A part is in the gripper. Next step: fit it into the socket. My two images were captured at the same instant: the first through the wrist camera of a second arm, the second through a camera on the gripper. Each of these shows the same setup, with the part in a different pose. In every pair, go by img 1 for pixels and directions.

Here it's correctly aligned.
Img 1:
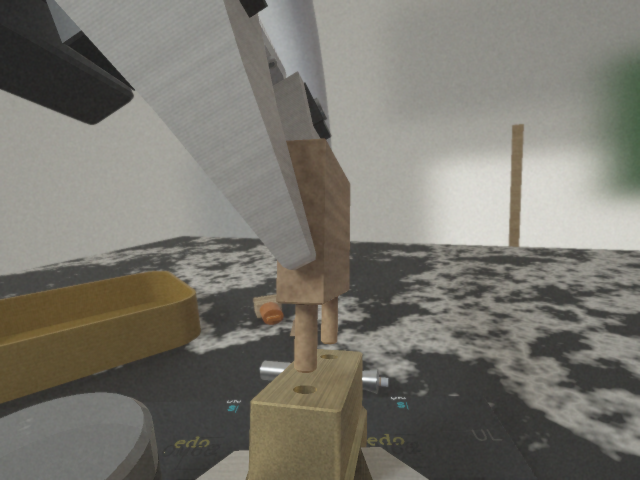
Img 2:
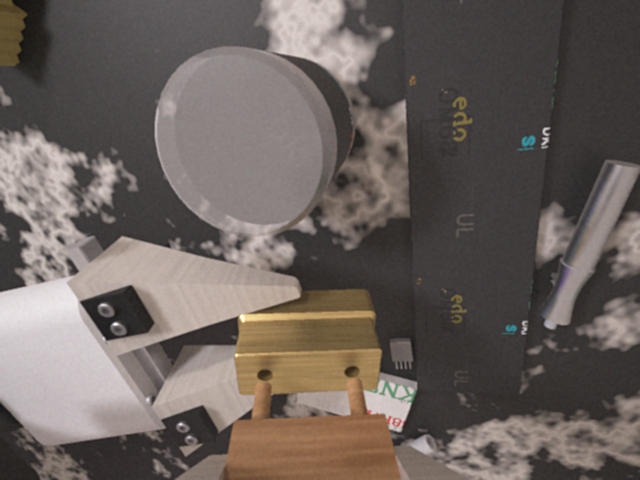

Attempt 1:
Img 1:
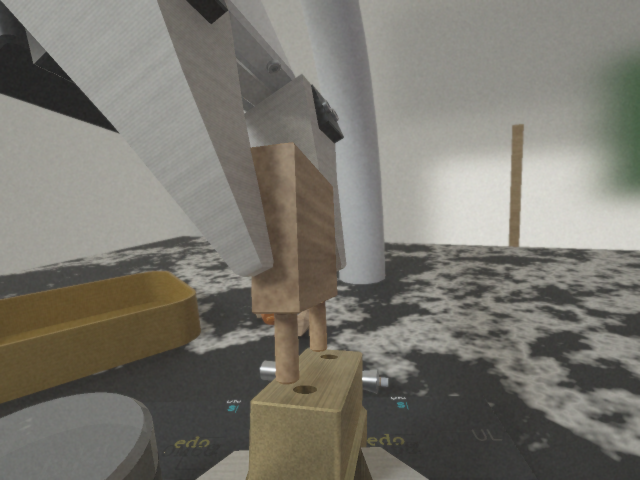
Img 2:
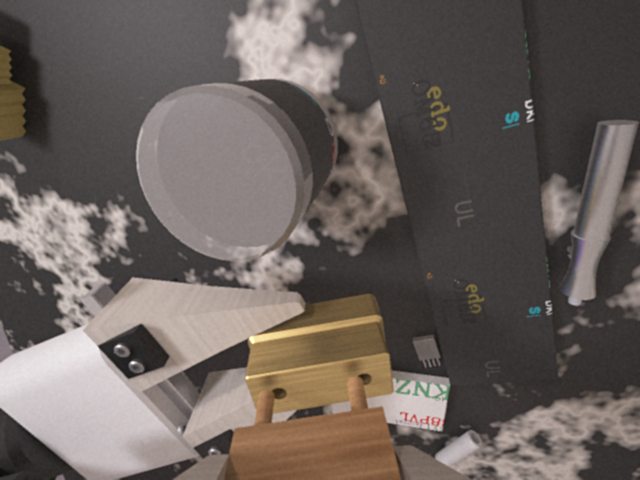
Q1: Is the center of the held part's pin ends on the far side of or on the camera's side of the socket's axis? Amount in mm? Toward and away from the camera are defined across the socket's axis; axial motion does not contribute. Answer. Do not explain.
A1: 2.3 mm to the camera's side

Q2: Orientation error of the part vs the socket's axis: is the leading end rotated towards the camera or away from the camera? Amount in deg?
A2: 1° towards
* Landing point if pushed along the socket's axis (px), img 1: [305, 373]

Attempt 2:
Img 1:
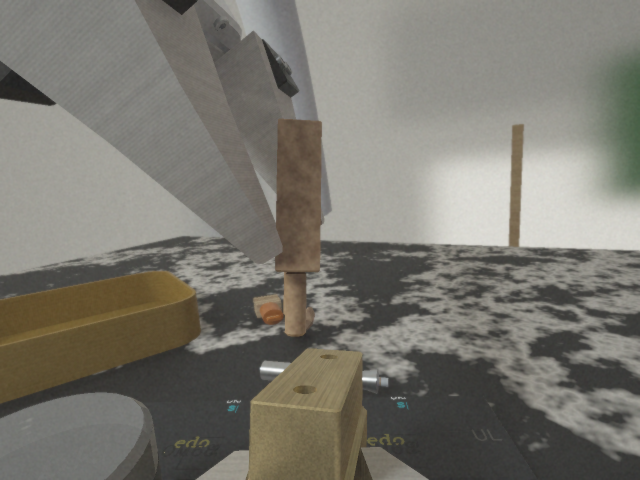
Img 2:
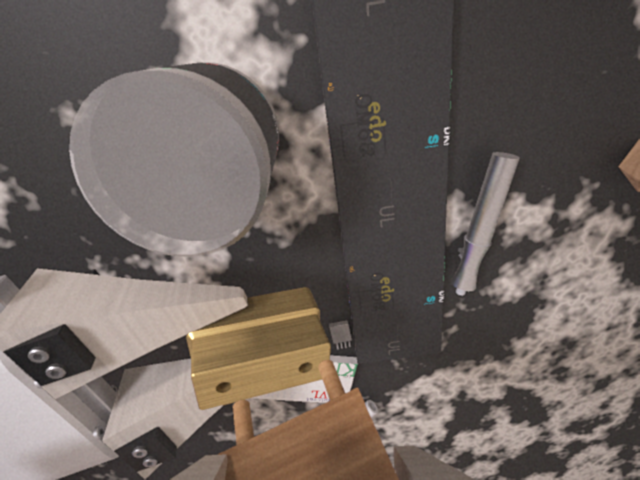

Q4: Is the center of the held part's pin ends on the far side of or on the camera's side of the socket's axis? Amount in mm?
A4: 6.3 mm to the far side

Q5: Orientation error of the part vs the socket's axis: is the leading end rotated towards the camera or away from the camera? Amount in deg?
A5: 1° away
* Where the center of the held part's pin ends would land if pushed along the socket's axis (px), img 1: [292, 363]
